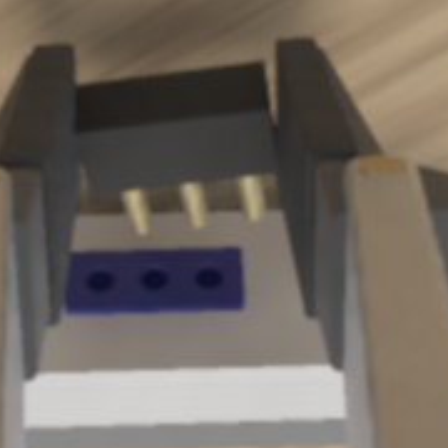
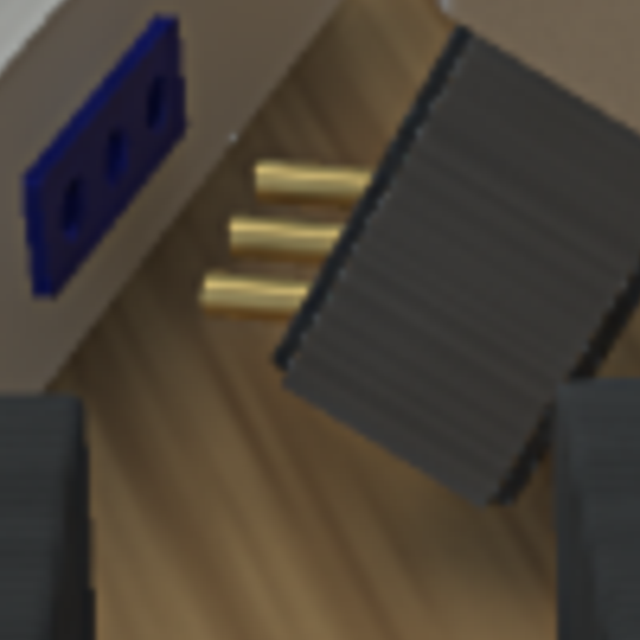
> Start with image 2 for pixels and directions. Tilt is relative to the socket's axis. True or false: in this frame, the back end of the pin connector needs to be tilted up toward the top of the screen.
False
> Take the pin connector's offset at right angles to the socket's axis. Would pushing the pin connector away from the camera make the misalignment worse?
No
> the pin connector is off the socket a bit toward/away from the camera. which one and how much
toward, 5 mm
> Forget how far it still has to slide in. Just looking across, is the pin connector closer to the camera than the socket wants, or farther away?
closer
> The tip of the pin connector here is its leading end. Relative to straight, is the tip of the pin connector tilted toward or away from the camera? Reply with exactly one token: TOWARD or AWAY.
TOWARD
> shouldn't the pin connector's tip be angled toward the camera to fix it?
no
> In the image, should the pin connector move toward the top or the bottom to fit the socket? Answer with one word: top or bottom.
top
